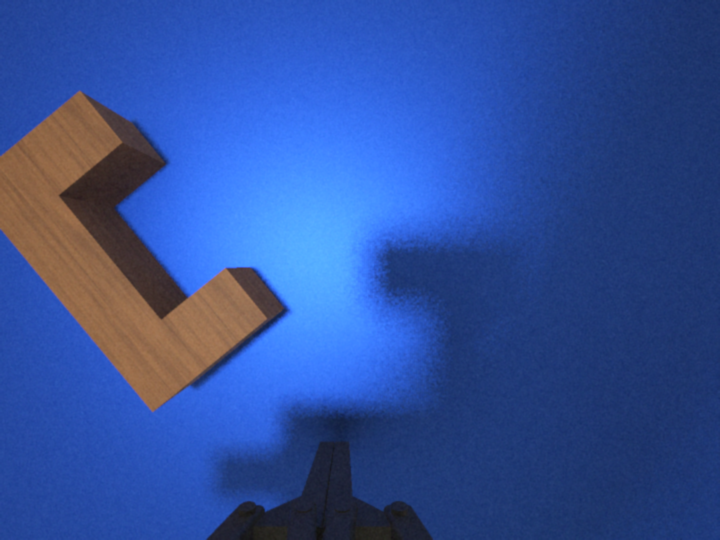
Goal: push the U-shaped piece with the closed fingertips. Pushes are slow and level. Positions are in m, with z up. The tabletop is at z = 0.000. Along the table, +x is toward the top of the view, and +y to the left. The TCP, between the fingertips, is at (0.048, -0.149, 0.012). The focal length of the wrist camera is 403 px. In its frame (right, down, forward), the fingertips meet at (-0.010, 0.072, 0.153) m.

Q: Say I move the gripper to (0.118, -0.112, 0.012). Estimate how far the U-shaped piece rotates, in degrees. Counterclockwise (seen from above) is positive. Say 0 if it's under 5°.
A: 16
